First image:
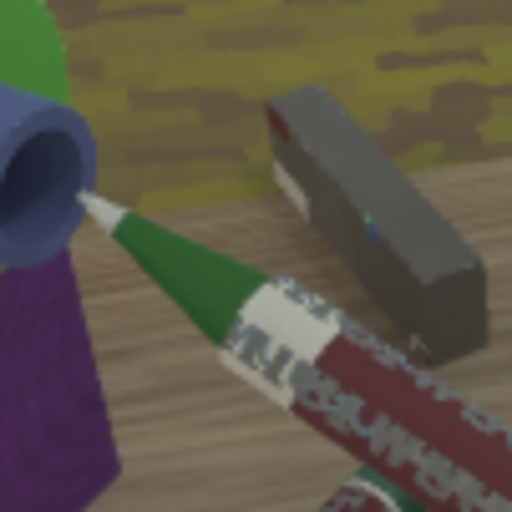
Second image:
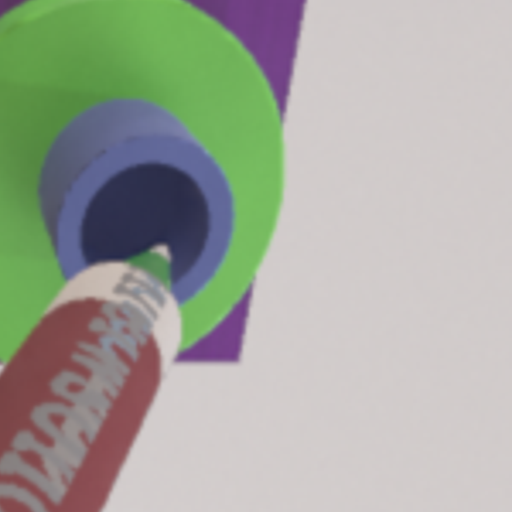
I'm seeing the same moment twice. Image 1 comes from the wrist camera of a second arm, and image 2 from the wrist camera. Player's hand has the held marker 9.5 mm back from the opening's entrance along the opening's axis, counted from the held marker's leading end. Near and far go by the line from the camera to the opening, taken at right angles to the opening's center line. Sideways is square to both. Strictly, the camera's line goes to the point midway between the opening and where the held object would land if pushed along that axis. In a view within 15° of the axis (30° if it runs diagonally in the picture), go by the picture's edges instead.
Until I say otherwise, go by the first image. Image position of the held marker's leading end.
[80, 195]
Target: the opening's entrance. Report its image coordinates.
[40, 188]
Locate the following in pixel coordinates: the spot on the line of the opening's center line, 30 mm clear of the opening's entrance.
[167, 237]
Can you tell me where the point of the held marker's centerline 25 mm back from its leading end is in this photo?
[189, 273]
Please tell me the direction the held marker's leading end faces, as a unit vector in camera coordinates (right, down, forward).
[-0.79, -0.51, 0.33]
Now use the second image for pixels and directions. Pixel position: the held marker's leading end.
[162, 251]
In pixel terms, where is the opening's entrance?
[144, 231]
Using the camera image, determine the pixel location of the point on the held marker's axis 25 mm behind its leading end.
[133, 298]
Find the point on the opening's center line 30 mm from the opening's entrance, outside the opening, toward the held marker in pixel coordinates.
[177, 288]
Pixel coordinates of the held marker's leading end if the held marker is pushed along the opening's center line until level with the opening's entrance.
[152, 234]
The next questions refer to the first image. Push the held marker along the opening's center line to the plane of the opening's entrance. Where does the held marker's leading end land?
[41, 180]
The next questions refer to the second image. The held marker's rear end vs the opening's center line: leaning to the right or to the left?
left
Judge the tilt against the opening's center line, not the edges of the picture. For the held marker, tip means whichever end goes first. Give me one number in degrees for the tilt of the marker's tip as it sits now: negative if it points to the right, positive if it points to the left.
-16°
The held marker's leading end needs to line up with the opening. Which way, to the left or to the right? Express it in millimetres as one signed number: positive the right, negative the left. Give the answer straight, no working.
-0.8
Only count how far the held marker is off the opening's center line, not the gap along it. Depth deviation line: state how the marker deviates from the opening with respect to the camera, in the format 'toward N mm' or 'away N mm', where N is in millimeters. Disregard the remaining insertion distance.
away 1.3 mm
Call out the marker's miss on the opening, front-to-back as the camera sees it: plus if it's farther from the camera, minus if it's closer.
+1.3 mm
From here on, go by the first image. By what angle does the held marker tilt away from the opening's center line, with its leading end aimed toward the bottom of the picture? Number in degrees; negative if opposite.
-13
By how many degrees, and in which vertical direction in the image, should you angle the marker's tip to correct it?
13° down
